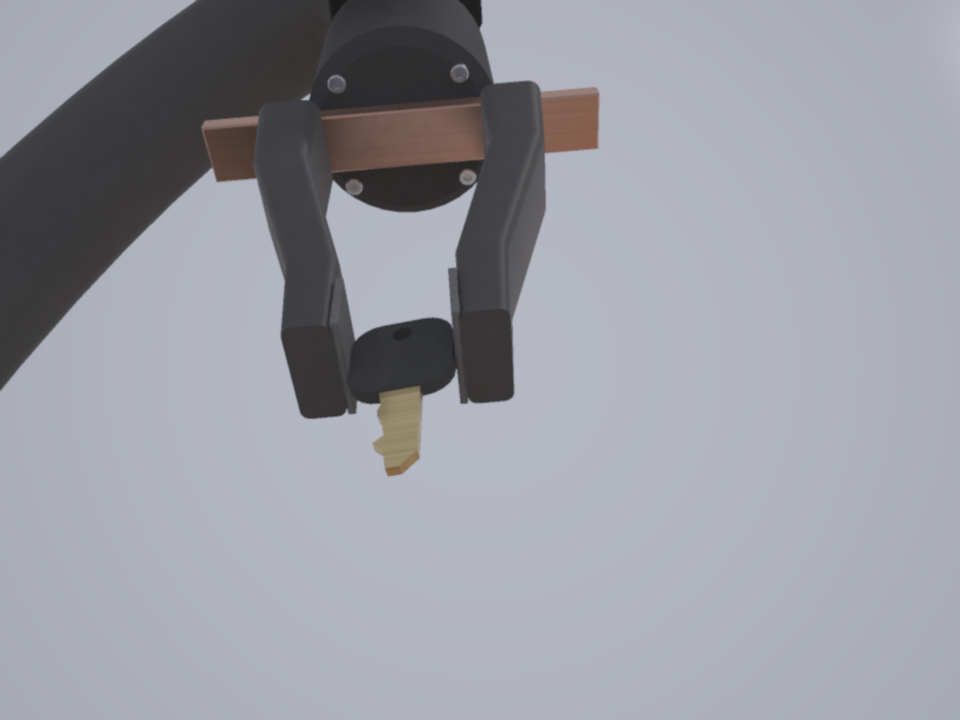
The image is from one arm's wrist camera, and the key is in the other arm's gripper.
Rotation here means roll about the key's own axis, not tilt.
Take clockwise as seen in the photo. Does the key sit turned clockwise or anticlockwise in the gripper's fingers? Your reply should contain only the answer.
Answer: anticlockwise
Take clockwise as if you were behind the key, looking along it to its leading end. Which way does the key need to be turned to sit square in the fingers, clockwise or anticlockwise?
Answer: anticlockwise
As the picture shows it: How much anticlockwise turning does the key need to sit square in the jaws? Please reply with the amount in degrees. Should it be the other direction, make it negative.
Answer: -8
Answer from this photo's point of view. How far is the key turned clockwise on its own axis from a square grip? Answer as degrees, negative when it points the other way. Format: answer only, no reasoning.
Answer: -8
